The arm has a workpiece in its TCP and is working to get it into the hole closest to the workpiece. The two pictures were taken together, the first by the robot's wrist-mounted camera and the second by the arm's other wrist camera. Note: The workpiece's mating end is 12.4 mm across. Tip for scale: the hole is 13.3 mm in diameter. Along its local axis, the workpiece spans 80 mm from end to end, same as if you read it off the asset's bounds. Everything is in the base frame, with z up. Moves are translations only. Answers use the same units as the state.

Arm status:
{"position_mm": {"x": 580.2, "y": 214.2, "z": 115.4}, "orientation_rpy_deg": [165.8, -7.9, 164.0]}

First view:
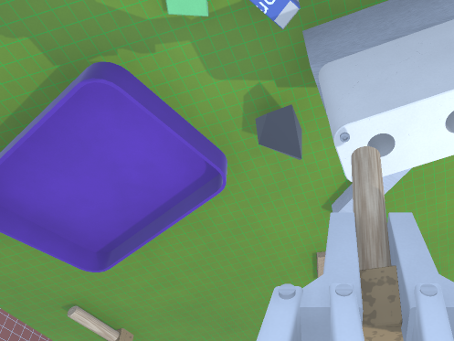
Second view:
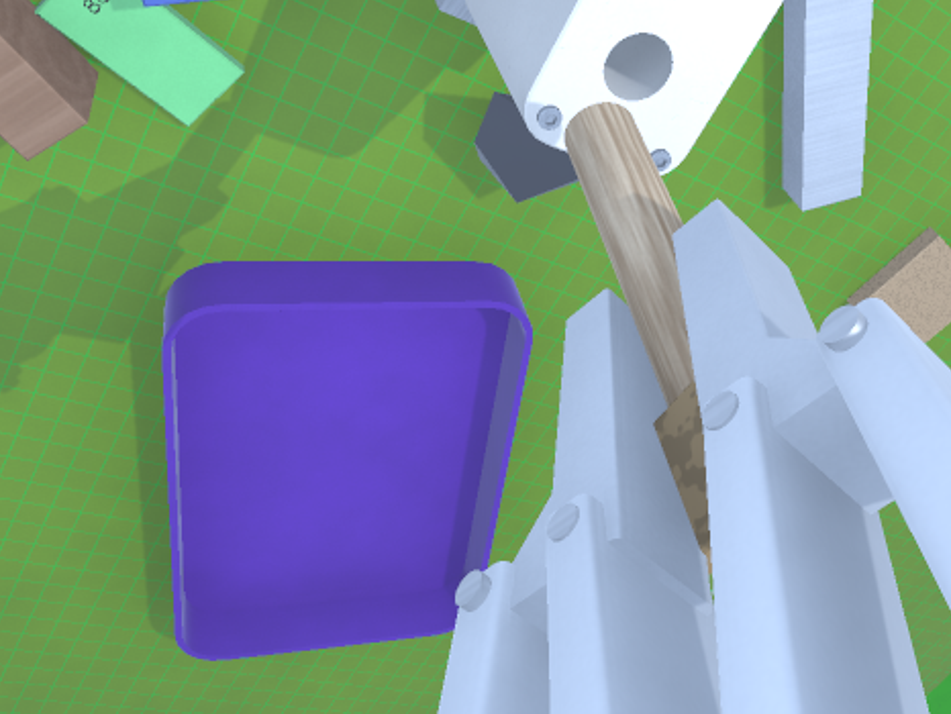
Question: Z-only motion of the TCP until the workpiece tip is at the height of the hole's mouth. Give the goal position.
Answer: {"x": 580.2, "y": 214.2, "z": 100.6}
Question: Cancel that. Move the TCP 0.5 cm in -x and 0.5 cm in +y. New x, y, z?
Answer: {"x": 575.2, "y": 219.2, "z": 115.4}
